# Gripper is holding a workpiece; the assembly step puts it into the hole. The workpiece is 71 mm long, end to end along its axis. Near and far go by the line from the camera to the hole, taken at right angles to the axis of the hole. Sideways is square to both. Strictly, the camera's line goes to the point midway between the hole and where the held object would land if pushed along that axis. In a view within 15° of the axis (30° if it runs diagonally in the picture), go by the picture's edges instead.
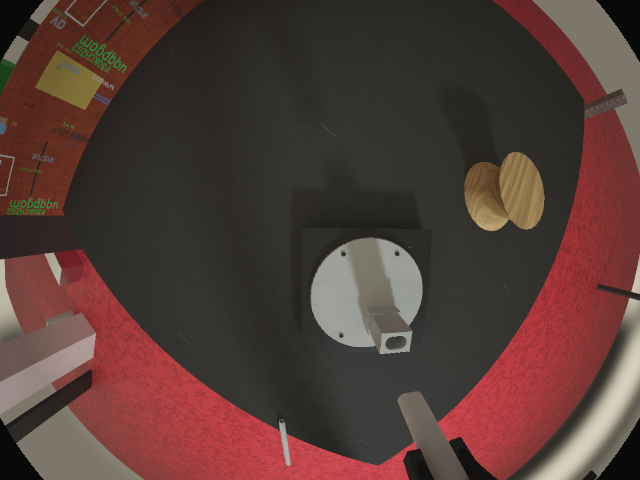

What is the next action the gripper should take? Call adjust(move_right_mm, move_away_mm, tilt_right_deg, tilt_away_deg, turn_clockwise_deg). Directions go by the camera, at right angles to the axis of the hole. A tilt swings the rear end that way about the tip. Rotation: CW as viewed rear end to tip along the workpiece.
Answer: adjust(10.1, -16.4, 0, 0, 0)
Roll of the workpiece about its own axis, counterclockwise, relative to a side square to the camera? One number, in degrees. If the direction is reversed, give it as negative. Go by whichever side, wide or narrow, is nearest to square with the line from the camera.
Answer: -28
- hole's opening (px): [396, 342]
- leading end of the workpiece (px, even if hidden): [409, 397]
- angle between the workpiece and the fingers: 0 degrees
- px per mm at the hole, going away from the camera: 1.0
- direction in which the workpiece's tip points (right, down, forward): [0.01, -0.06, 1.00]
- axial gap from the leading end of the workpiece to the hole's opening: 41.9 mm
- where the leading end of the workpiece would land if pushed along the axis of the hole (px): [392, 363]
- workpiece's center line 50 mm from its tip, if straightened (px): [437, 455]
